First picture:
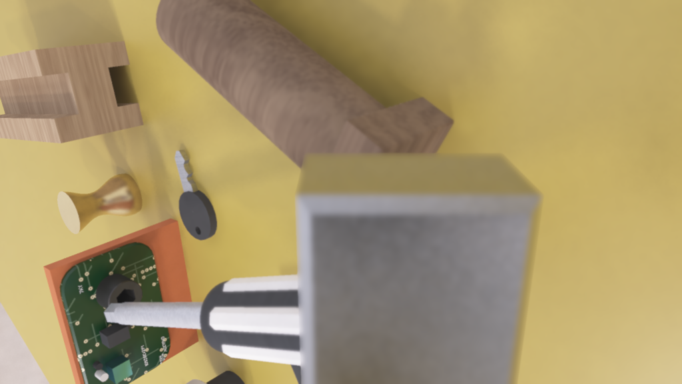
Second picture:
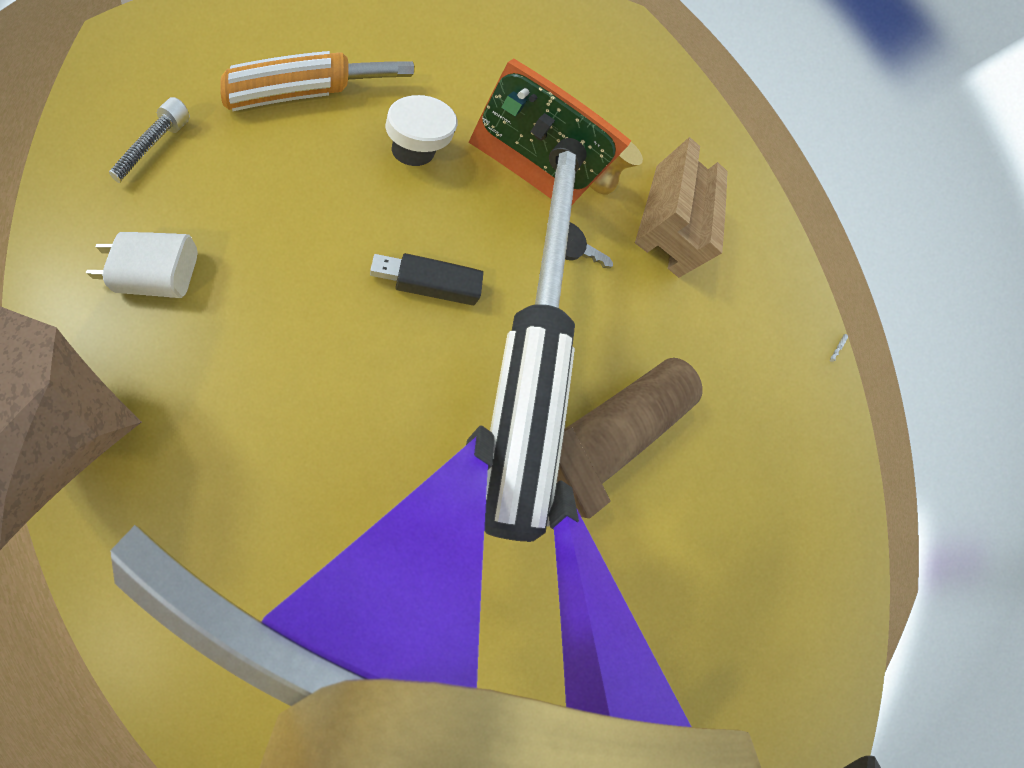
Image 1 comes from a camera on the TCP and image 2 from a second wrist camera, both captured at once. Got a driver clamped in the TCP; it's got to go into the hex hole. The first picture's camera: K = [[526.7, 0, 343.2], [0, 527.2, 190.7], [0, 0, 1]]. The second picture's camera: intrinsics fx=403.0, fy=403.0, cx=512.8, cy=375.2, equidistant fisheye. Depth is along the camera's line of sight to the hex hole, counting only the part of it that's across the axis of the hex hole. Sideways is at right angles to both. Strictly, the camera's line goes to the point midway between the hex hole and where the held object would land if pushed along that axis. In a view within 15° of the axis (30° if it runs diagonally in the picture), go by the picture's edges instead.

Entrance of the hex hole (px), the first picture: (126, 298)
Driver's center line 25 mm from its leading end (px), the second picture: (562, 196)
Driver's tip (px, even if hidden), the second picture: (567, 156)
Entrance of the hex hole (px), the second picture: (563, 161)
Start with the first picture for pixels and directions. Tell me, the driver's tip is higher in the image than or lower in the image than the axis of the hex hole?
Lower
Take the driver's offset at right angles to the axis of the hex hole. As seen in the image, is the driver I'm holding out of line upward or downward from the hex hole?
downward
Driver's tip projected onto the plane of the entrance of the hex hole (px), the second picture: (572, 150)
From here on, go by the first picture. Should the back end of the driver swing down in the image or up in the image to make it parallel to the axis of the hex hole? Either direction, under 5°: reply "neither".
Down
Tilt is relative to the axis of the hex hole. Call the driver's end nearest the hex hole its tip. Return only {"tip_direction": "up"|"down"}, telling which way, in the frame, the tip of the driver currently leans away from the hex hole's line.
{"tip_direction": "down"}
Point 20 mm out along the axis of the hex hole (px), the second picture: (546, 183)
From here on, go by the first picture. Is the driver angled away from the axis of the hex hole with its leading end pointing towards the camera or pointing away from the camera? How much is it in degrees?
15° away
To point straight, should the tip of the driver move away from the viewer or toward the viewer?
toward
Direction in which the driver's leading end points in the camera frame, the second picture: [0.16, -0.95, 0.28]
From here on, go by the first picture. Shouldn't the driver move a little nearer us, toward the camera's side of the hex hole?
No
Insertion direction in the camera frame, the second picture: [0.45, -0.81, 0.38]
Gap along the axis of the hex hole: 0.007 m
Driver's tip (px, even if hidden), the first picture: (113, 313)
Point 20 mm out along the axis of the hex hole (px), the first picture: (152, 313)
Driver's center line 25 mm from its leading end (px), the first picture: (142, 313)
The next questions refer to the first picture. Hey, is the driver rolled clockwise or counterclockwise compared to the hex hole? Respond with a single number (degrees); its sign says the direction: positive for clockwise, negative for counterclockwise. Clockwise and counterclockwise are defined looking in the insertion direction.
+2
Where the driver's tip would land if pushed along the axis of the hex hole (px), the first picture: (105, 307)
